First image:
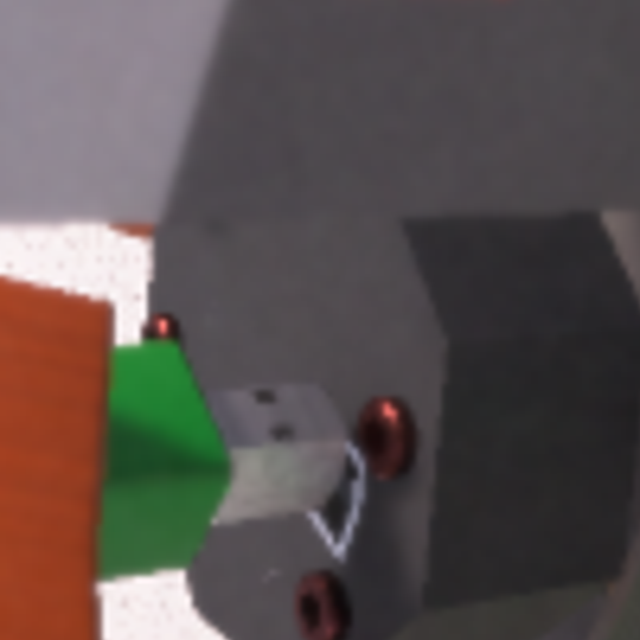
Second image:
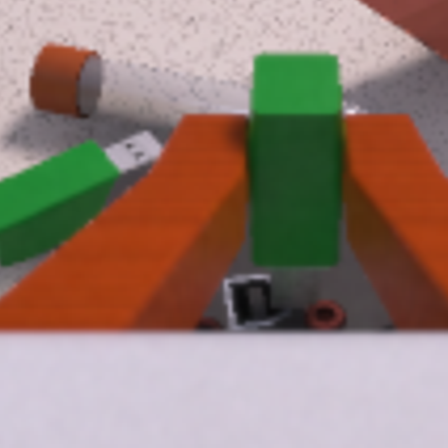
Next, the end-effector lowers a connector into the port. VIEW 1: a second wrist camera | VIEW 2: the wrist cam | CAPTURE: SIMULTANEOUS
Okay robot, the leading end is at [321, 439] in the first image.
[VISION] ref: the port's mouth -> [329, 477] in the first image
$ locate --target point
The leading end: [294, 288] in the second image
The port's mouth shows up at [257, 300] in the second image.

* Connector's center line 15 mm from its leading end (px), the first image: [147, 458]
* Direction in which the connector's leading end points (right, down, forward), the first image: [0.84, -0.02, 0.54]
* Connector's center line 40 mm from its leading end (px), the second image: [296, 82]
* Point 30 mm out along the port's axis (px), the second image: [253, 156]
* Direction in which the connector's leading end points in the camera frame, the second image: [0.00, 0.76, 0.65]
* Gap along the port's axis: 3.1 mm
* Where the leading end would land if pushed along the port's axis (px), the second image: [294, 302]
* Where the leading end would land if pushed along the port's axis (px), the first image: [355, 435]
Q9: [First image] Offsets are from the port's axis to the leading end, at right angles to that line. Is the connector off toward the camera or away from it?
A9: toward
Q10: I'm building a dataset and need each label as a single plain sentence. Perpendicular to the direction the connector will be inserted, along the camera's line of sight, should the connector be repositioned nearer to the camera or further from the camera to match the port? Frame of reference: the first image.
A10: It should be repositioned further from the camera.
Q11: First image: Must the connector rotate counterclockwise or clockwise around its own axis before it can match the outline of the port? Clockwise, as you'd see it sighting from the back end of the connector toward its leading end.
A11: Counterclockwise
